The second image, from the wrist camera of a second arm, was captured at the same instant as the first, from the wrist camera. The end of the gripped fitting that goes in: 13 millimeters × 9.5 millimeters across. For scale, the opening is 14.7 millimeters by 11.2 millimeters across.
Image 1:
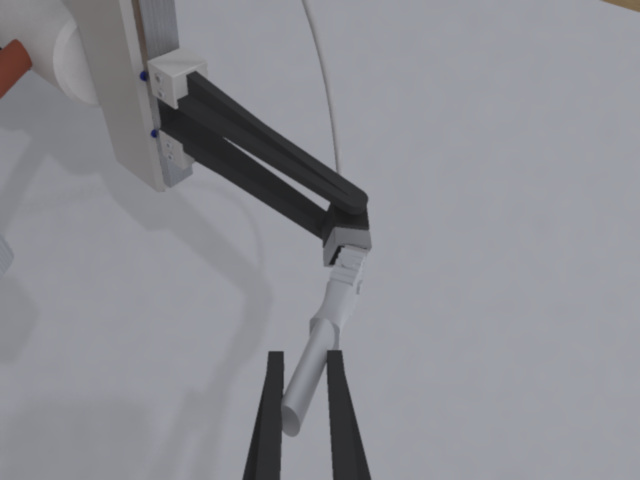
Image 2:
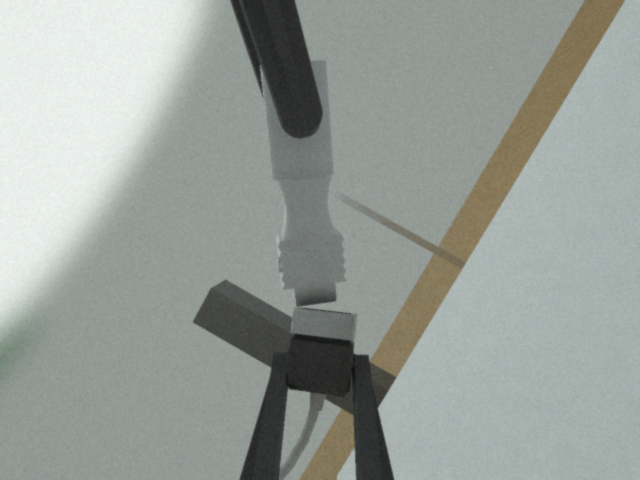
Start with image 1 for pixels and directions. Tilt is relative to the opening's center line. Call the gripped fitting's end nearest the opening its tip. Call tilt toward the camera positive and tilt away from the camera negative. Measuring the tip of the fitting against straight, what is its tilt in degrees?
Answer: -17°
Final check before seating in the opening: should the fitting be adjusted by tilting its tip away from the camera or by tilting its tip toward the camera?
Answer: It should be adjusted by tilting its tip 17° toward the camera.
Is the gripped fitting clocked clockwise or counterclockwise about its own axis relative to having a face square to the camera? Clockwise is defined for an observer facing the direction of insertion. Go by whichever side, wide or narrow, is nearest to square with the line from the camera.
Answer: counterclockwise
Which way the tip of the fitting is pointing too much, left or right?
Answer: It points too much to the right.
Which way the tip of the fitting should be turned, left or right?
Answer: It should be turned to the left.
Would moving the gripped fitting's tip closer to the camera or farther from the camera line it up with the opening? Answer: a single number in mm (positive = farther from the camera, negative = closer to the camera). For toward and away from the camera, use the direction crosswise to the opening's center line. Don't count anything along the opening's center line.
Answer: 3.6
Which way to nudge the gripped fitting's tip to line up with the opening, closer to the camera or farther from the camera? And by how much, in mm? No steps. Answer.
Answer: farther, 3.6 mm
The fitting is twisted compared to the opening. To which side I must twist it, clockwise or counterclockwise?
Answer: Clockwise
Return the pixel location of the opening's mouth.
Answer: (347, 256)
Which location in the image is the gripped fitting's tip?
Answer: (356, 258)
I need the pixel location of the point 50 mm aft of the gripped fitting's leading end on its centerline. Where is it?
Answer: (313, 360)
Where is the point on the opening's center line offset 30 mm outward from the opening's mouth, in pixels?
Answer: (352, 324)
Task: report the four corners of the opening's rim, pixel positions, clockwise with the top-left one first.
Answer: (338, 245), (365, 248), (354, 266), (329, 264)
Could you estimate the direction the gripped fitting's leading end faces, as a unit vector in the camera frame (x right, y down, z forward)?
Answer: [0.34, -0.62, 0.71]
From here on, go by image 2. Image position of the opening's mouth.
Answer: (326, 310)
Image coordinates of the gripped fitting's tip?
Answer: (314, 298)
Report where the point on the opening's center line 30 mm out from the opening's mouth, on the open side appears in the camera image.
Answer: (336, 218)
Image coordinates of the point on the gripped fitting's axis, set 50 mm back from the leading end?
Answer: (300, 141)
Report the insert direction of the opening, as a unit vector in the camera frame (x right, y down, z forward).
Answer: [-0.11, 0.99, -0.13]
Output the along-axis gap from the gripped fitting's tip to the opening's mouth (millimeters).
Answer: 3.4 mm
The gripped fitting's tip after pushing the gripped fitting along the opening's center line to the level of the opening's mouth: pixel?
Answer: (313, 309)
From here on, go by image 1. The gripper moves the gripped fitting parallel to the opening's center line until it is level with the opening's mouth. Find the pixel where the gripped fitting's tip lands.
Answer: (355, 251)
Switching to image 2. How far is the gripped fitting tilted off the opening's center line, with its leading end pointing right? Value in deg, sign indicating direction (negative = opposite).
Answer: 10
